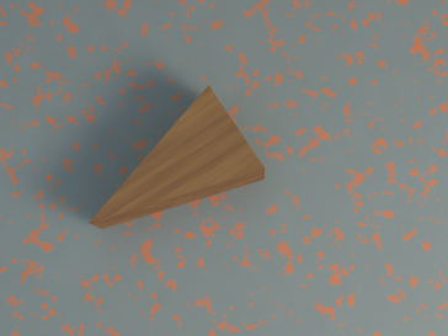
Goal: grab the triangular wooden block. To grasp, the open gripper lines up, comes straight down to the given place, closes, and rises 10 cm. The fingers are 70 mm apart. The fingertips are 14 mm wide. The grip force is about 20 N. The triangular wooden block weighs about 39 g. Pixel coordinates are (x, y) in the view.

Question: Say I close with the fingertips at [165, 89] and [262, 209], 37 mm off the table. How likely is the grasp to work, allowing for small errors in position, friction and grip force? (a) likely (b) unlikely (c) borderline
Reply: c
